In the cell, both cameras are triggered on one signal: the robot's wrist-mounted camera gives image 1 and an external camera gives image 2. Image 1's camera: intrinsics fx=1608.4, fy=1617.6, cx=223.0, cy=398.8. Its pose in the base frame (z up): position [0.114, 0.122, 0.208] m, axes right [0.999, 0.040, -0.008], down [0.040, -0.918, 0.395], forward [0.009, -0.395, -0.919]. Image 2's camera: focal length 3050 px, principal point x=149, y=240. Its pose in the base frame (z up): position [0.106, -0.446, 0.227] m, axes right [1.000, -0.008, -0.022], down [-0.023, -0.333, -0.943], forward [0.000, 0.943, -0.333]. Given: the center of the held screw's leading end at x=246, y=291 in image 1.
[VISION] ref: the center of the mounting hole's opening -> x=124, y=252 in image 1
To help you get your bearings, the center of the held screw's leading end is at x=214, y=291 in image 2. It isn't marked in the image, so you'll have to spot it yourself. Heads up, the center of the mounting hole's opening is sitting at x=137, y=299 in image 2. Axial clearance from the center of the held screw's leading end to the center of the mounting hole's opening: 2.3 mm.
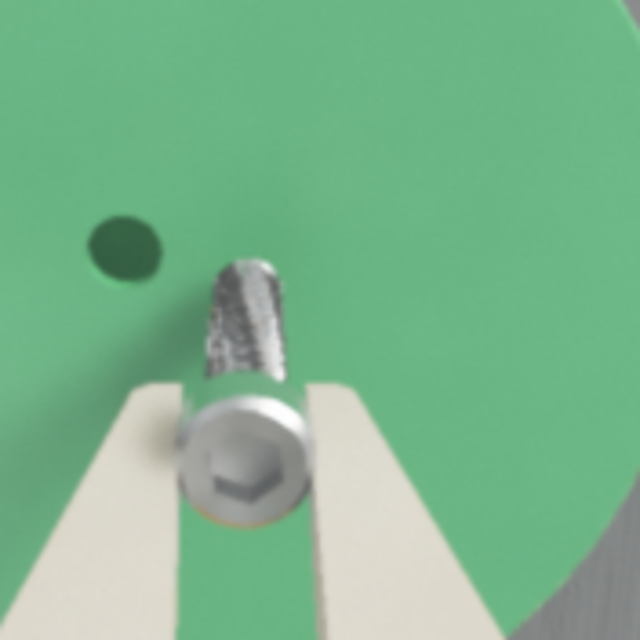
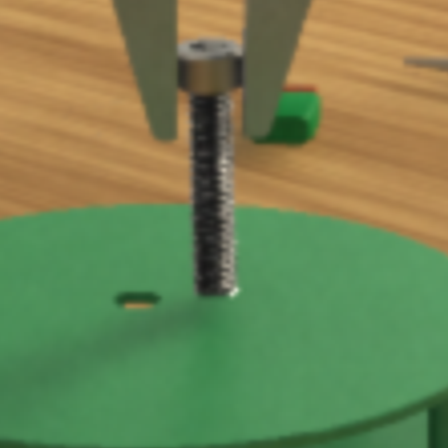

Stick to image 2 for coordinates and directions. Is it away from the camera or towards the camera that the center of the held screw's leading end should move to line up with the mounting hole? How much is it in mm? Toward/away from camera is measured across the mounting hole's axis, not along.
Away, 3.1 mm
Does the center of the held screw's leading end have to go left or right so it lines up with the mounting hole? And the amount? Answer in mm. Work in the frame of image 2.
Left, 13.9 mm
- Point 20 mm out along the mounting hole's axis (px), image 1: x=111, y=315
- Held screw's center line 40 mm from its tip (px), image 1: x=245, y=440
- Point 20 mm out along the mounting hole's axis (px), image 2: x=134, y=194
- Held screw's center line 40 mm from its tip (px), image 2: x=209, y=77
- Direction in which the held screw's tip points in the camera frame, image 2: [0.03, 0.94, 0.33]
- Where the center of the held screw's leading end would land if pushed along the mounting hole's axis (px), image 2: x=215, y=303
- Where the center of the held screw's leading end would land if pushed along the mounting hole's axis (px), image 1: x=246, y=284
